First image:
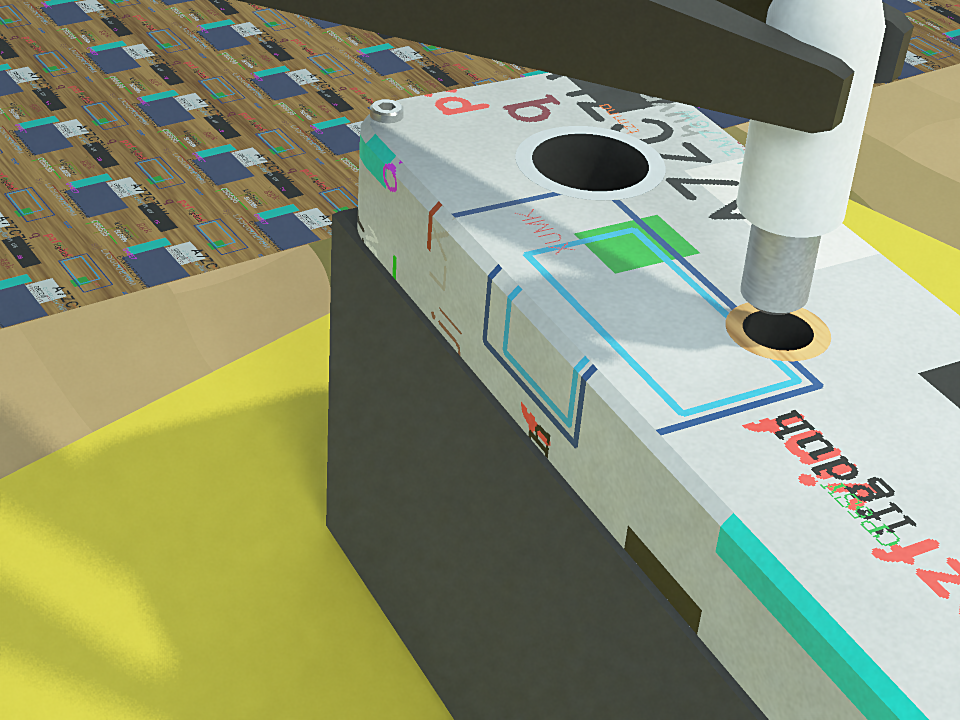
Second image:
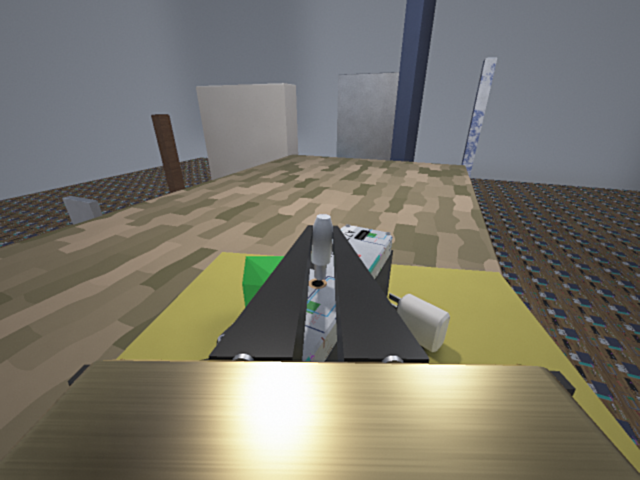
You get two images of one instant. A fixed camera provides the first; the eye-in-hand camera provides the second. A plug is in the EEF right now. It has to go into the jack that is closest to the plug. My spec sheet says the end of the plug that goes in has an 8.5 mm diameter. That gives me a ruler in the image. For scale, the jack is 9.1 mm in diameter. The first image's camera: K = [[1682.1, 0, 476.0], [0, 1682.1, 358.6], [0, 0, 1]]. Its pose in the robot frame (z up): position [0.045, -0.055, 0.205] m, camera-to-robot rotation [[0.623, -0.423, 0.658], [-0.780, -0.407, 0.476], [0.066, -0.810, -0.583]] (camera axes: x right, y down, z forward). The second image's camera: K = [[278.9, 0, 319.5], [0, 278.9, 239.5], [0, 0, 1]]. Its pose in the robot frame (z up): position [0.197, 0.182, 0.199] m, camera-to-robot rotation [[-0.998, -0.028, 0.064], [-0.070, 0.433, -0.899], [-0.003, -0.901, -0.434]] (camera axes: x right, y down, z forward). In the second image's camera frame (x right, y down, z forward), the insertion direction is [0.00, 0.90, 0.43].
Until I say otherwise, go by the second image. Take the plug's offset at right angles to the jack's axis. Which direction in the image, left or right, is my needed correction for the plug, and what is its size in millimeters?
Left, 1.6 mm
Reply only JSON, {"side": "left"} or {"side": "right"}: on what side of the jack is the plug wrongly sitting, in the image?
{"side": "right"}
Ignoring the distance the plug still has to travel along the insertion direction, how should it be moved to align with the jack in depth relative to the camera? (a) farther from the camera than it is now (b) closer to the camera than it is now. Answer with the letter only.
a
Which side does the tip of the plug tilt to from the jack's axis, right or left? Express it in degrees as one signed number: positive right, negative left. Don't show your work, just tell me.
-3
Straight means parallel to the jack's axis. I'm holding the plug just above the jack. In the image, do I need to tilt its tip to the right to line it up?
Yes
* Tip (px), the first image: (772, 300)
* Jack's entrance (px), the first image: (778, 330)
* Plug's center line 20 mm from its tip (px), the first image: (798, 164)
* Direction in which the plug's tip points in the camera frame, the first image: [-0.04, 0.78, 0.62]
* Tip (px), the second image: (319, 278)
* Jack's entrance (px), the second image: (317, 283)
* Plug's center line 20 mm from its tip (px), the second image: (321, 252)
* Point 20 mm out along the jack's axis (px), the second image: (317, 258)
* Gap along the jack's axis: 5.0 mm
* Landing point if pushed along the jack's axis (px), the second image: (319, 284)
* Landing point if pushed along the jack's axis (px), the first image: (766, 333)
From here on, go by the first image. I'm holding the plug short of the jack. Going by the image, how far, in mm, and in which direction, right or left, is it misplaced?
1.4 mm, left
